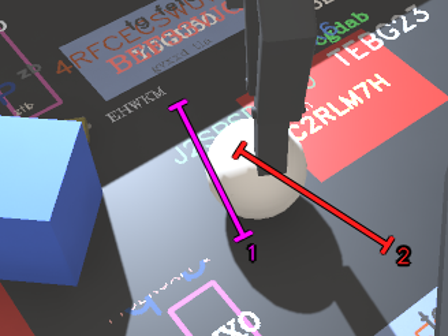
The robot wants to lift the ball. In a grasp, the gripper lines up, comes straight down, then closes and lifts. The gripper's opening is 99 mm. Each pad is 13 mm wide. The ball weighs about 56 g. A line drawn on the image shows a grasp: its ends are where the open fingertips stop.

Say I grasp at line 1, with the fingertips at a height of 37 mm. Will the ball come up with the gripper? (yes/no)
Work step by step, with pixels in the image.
Open fingertips: [177, 105] and [243, 236]
Way in: clear.
The fingers overlap it by 11 mm from their tips.
They meet a corner or a slope.
That's too steep for friction to hold.
Answer: no
